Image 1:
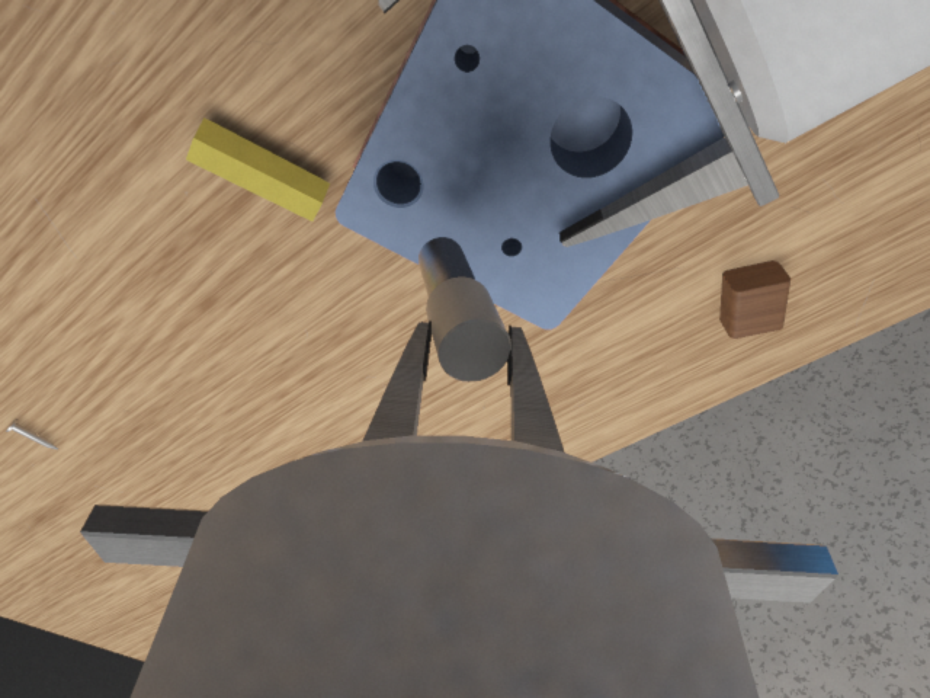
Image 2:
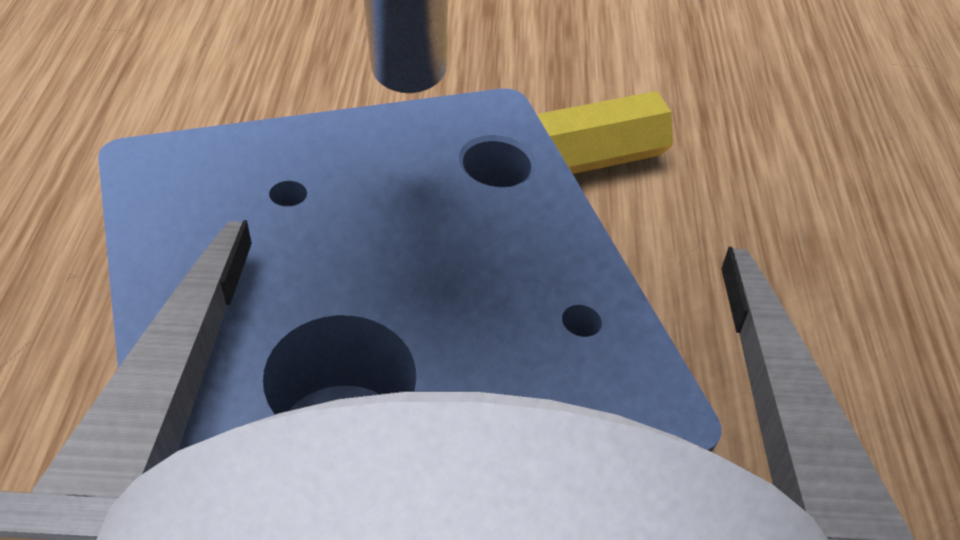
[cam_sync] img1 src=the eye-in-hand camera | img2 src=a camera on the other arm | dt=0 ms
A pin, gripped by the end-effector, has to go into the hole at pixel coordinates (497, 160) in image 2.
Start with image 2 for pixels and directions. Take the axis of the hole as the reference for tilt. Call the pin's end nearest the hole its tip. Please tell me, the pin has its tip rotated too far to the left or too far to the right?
Too far to the right.

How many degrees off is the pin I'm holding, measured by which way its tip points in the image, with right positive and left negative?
3°

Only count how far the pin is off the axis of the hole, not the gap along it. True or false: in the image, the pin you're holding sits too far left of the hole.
True

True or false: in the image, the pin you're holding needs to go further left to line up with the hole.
False

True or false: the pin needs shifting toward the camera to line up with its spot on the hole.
False

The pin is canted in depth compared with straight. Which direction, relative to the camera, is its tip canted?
Away from the camera

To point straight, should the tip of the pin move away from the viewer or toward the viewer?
toward
